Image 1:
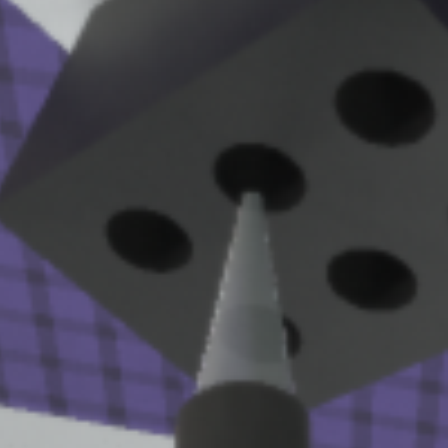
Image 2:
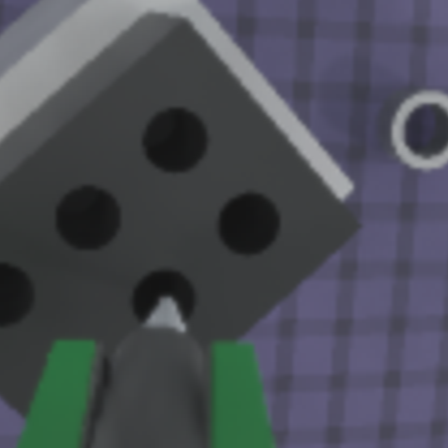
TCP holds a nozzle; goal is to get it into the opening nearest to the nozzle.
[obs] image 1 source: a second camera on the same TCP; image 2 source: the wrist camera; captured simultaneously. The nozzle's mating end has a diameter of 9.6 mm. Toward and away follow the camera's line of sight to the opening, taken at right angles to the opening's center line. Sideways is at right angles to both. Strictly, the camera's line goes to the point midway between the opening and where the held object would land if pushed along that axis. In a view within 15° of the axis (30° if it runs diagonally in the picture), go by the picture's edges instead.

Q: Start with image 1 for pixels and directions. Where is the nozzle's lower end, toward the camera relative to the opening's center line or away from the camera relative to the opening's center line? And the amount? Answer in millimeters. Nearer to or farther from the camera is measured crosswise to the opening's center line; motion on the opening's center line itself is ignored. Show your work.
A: Image 1: leading end at x=252, y=199, opening at x=259, y=178
Image 2: leading end at x=167, y=303, opening at x=163, y=300
Let g be the gap along the axis, d the offset away from image 1's camera, and s the offset to the right in image 1
s ≈ 0.0 mm
In image 1 it looks 2.2 mm out along the axis: 0.72 g + 0.69 d = 2.2
In image 2 it looks 0.8 mm out along the axis: 0.32 g - 0.64 d - 0.7 s = 0.8
Solving: g = 2.9 mm, d = 0.2 mm
Answer: 0.2 mm away
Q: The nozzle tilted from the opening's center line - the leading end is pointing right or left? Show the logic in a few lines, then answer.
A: Leading end at x=252, y=199
20 mm back along its center line: x=246, y=346
If it were straight, that would be at x=202, y=345
The difference has a component of 42.4 px right
At about 10.59 px/mm, that's 42.4 / 10.59 = 4.0 mm
Its back end leans asin(4.0 / 20) = 12° that way, so its leading end points left
Answer: Left
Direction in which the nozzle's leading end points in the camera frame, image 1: [0.00, -0.64, 0.77]
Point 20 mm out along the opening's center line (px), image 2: x=188, y=339
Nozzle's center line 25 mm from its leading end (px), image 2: x=160, y=357
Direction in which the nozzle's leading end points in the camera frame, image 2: [0.00, -0.09, 1.00]
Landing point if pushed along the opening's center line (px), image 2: x=164, y=298
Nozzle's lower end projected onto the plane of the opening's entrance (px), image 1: x=258, y=180
